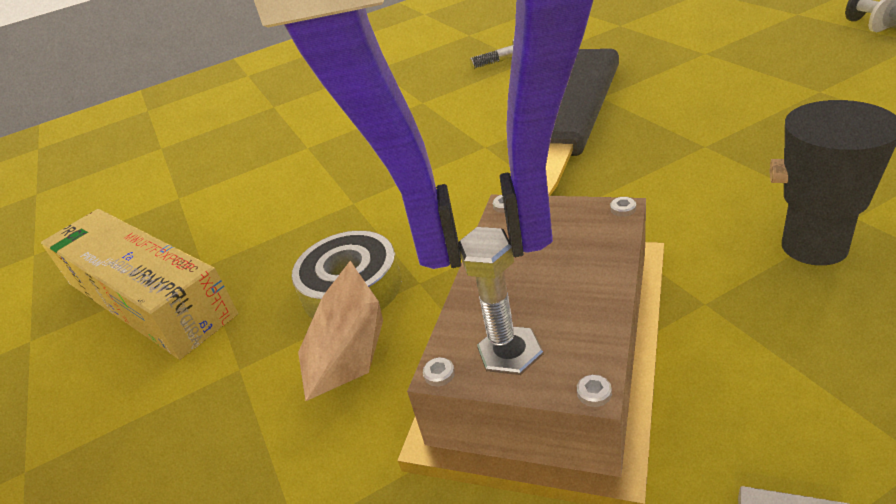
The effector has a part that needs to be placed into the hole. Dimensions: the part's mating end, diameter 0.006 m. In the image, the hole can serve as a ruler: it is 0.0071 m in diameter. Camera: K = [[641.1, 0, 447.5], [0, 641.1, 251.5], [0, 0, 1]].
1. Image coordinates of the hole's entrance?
(509, 346)

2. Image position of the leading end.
(500, 335)

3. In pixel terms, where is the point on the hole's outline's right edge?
(525, 344)

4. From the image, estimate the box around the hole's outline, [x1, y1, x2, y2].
[493, 334, 525, 359]

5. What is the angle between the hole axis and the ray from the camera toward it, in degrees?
43 deg

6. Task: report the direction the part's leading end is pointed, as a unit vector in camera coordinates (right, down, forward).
[0.17, 0.72, 0.68]

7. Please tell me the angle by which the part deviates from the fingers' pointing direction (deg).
5 deg

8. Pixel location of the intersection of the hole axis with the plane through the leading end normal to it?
(509, 345)

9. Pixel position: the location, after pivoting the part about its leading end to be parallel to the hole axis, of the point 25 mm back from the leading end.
(484, 246)

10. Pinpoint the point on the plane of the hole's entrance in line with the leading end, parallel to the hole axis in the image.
(500, 336)

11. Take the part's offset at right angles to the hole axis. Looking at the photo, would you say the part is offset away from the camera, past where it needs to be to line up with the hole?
Yes

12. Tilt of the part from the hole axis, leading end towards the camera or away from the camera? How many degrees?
away, 5 deg

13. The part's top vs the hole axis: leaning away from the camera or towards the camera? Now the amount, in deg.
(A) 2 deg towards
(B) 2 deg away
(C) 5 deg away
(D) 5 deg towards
D

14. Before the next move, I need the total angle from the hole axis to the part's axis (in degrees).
5 deg
